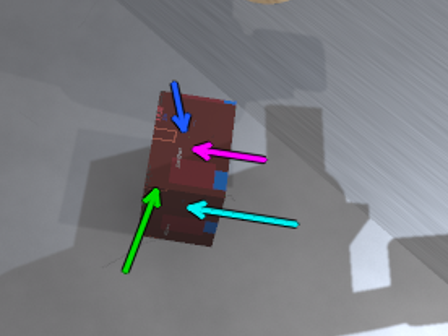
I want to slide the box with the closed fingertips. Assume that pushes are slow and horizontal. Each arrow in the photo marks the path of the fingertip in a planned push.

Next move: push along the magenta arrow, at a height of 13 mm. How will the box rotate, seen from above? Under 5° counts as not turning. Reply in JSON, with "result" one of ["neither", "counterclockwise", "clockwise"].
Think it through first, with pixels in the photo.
The push goes from (264, 159) to (195, 149).
In the photo, it goes mostly left.
The center of mass is at (186, 169). Projected to the push's height, it's at (183, 183).
The push's line passes above the center of mass.
Pushing left, above the center of mass, turns it counterclockwise.
Answer: {"result": "counterclockwise"}
